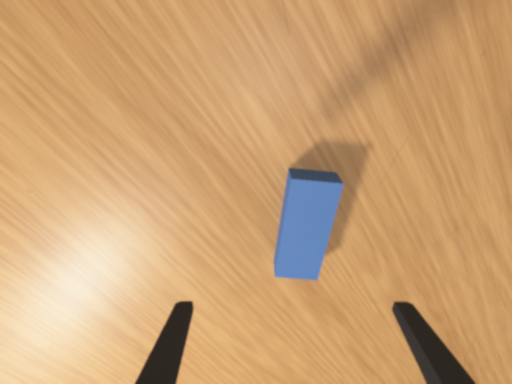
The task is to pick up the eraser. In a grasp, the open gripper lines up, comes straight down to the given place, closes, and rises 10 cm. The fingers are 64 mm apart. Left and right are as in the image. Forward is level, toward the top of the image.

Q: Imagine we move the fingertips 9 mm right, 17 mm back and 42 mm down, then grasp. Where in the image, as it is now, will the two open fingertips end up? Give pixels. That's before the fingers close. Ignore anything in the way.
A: (234, 257) and (365, 257)

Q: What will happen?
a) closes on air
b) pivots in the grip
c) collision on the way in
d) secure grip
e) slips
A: d

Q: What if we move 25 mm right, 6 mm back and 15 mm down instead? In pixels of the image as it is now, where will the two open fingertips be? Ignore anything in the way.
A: (268, 284) and (437, 284)
